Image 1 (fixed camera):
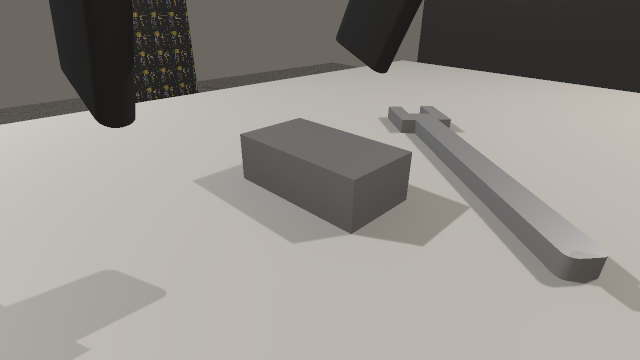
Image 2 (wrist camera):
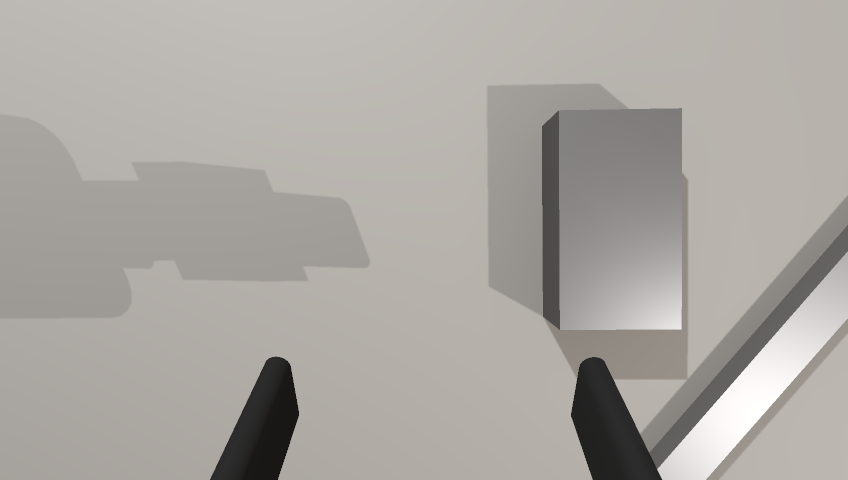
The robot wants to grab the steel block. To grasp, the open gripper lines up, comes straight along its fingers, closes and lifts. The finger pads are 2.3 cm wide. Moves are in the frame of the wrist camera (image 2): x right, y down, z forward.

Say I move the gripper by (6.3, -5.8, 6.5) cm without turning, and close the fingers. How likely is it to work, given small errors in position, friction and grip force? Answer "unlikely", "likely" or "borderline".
likely

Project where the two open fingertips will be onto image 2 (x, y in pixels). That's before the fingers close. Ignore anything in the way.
(490, 197) and (676, 196)
